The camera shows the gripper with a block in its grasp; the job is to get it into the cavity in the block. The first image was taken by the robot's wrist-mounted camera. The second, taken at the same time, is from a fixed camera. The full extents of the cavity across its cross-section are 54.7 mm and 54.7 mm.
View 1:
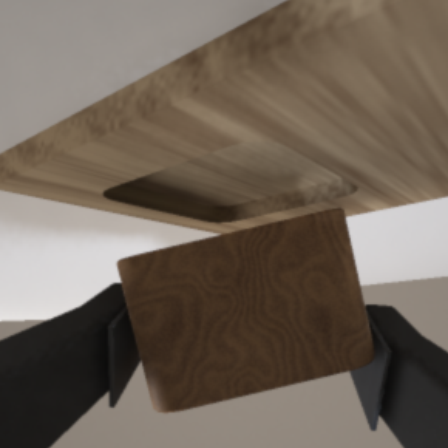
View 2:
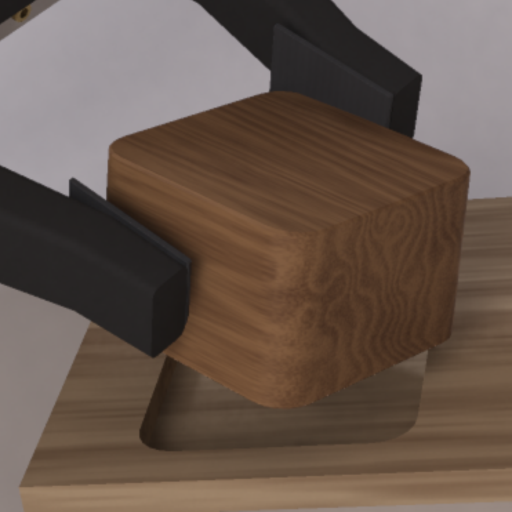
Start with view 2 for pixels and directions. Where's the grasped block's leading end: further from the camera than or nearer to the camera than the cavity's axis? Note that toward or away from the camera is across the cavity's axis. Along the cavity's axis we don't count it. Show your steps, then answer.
View 2: leading end at (276, 322), cavity at (290, 372)
View 1: leading end at (231, 239), cavity at (235, 193)
Let g be the gap along the axis, d the offset away from view 2's camera, and s the offset to the right in view 2
s ≈ -1.2 mm
In view 2 it looks 10.1 mm out along the axis: 0.87 g + 0.5 d = 10.1
In view 1 it looks 12.2 mm out along the axis: 0.96 g - 0.21 d + 0.19 s = 12.2
Solving: g = 12.6 mm, d = -1.7 mm
=> nearer
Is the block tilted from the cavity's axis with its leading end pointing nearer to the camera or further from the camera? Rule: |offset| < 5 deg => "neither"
neither
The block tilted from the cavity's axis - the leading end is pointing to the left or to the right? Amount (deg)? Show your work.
Leading end at (276, 322)
30 mm back along its center line: (287, 184)
If it were straight, that would be at (254, 187)
The difference has a component of 33.2 px to the right
At about 5.19 px/mm, that's 33.2 / 5.19 = 6.4 mm
Its tail end leans asin(6.4 / 30) = 12° that way, so its leading end points to the left
=> left, 12 deg
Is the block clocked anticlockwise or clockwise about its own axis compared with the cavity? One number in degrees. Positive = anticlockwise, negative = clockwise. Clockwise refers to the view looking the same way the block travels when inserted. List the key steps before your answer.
Across its leading end, its midline runs from (183, 275) to (376, 373)
Matched to the cavity, that would run from (145, 305) to (409, 340)
So it's rolled about 35° clockwise
=> -35
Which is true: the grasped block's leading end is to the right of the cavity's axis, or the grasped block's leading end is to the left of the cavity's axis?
left
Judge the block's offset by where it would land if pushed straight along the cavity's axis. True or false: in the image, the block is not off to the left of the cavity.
False
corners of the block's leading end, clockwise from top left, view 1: (110, 260), (348, 204), (309, 225), (155, 261)
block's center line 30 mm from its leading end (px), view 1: (255, 344)
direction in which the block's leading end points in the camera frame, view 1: [-0.23, -0.97, -0.07]
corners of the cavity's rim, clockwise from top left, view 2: (182, 312), (436, 298), (413, 441), (131, 453)
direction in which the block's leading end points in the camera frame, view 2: [-0.07, 0.93, 0.37]
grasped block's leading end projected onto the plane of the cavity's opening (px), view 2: (285, 377)
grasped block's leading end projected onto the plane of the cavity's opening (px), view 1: (228, 194)
